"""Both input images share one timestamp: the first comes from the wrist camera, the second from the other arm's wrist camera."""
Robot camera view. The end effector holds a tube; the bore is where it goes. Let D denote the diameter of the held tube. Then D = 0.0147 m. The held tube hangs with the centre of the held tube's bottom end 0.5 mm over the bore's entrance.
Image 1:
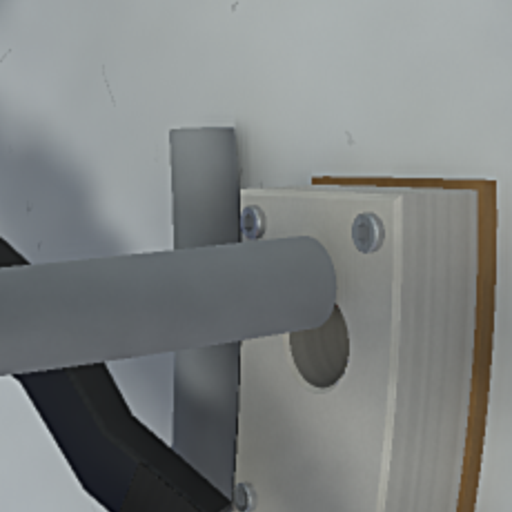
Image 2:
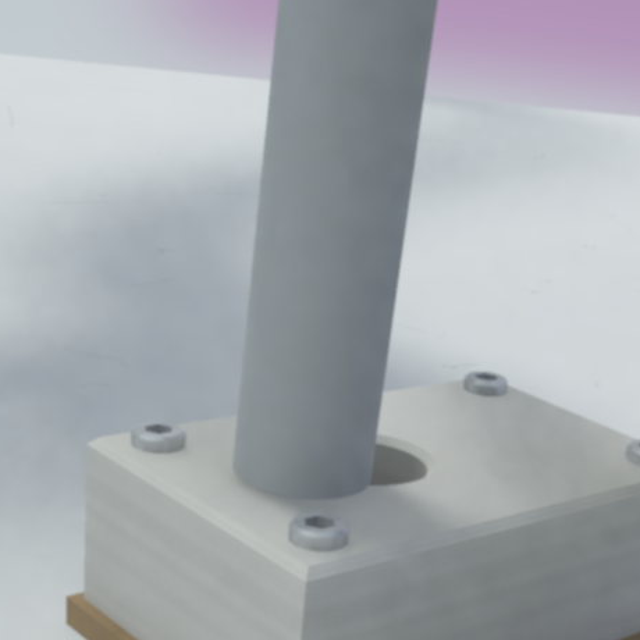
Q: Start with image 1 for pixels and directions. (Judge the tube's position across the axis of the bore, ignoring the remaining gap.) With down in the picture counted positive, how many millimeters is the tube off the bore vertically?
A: -9.4 mm
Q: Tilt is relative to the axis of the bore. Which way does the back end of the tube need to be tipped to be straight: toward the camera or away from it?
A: The back end needs to be tipped toward the camera.
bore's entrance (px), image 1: [314, 341]
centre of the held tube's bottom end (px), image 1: [307, 282]
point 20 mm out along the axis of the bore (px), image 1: [216, 358]
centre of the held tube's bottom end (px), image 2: [301, 471]
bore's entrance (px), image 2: [360, 457]
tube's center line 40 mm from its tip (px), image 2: [348, 86]
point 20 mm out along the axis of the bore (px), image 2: [377, 281]
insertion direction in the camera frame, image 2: [-0.12, 0.92, 0.37]
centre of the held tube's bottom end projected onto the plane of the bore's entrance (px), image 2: [301, 475]
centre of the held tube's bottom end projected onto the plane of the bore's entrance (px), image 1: [309, 282]
